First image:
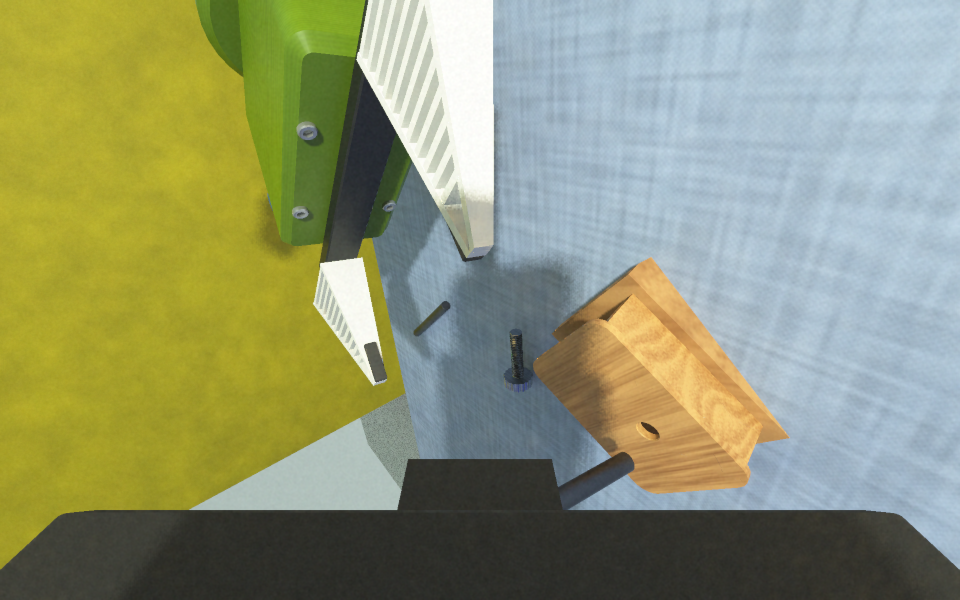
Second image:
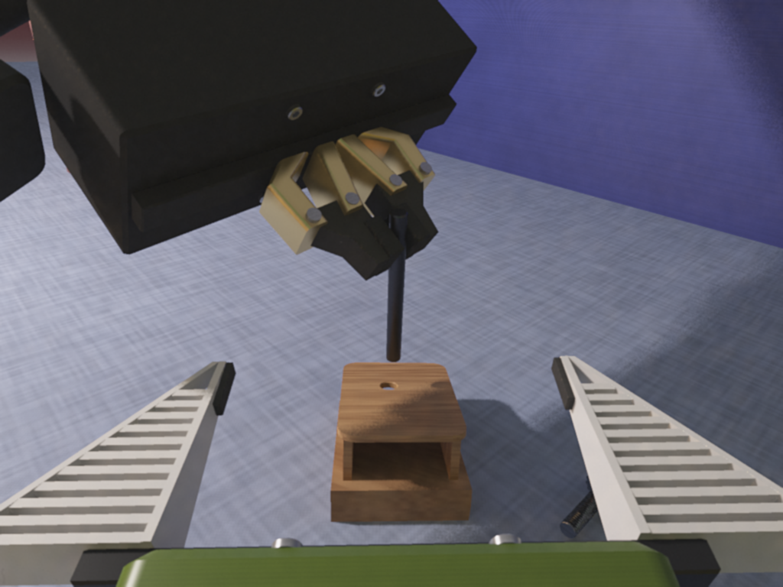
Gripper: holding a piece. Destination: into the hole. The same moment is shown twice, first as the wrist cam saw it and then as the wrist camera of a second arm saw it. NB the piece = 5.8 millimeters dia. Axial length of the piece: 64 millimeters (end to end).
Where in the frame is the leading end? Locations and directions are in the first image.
(627, 461)

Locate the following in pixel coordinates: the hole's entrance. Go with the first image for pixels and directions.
(647, 431)

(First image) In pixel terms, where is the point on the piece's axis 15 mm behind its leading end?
(590, 482)

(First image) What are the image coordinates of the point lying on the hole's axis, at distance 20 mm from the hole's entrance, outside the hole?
(616, 481)

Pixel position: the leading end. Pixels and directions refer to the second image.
(393, 357)

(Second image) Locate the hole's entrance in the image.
(388, 385)

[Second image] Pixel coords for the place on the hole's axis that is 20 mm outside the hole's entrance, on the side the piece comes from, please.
(390, 338)

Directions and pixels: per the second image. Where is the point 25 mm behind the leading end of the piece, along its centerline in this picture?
(395, 308)

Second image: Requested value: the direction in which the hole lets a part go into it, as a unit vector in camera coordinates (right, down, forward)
[-0.03, 0.96, 0.27]

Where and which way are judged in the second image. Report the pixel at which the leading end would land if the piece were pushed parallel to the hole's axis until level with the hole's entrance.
(392, 385)

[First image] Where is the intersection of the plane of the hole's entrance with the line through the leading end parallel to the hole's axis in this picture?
(645, 433)

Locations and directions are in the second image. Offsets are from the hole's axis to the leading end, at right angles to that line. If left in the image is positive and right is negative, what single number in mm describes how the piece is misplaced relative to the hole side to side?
-1 mm

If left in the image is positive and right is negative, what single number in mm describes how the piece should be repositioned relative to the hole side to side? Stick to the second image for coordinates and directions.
+1 mm

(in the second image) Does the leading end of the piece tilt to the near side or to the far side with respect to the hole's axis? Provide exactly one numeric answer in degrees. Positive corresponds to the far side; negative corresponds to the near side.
22

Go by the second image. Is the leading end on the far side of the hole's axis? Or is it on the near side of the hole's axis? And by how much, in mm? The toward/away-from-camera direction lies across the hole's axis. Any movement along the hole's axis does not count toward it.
0 mm

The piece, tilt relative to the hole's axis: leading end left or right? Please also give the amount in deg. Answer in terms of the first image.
right, 19°

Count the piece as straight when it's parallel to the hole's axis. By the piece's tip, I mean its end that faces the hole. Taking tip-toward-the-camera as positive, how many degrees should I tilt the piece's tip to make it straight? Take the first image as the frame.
11 degrees

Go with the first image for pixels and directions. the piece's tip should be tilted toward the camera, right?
yes
